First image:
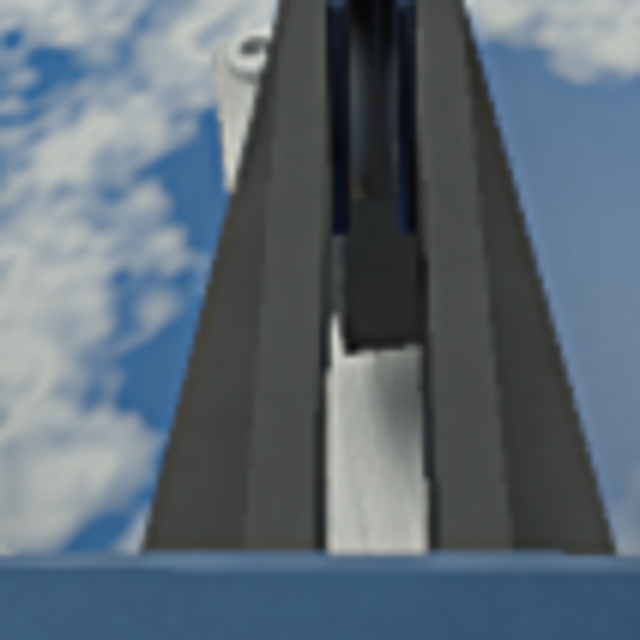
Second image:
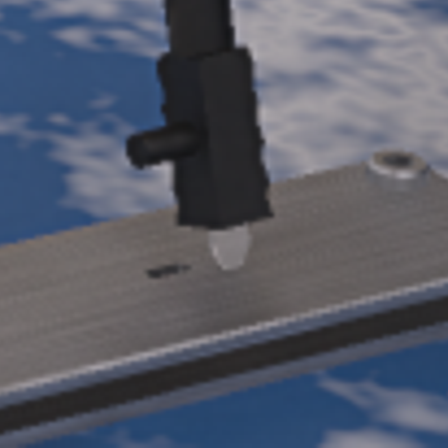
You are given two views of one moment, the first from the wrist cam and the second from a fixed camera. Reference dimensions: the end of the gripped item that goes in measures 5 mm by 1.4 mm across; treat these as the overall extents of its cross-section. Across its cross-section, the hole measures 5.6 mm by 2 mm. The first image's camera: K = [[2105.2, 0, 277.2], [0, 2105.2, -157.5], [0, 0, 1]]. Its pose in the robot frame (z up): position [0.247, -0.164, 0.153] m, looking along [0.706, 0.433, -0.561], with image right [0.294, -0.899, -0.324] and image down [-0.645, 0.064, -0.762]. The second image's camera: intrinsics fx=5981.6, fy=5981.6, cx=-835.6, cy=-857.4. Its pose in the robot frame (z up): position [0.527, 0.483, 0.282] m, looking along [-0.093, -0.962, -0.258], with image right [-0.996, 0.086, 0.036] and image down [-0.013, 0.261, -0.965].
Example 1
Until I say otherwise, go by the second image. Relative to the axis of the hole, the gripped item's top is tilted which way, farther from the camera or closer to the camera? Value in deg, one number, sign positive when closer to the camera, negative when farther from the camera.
-12
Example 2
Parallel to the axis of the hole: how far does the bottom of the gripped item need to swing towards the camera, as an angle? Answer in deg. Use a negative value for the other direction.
-12
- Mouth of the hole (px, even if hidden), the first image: (395, 301)
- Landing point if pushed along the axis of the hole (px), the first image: (376, 361)
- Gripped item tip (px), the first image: (375, 359)
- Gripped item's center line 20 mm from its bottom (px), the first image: (373, 196)
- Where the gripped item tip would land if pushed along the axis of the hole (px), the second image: (230, 270)
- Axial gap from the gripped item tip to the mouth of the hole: 0.3 mm
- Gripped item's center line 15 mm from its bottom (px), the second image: (213, 127)
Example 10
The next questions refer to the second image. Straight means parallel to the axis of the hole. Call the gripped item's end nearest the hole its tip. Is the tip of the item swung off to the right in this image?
Yes.
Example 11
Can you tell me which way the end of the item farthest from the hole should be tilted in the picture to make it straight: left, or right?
Right
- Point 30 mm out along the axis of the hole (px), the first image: (292, 76)
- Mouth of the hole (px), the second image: (167, 270)
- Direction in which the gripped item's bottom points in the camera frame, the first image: [0.03, 0.84, 0.55]
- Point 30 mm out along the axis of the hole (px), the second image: (190, 7)
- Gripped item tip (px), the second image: (231, 267)
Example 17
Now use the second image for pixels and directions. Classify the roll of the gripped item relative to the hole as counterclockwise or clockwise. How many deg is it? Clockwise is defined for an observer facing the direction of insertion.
Hard to tell from this view: somewhere between 19° clockwise and 13° counterclockwise. I'd look again from closer, or from another side.
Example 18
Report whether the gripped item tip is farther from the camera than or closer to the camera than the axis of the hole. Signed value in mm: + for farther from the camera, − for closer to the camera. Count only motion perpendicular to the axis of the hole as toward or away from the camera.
1.9
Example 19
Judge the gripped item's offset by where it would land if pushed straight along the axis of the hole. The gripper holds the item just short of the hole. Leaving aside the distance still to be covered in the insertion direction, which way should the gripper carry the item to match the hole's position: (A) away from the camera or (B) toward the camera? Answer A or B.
B
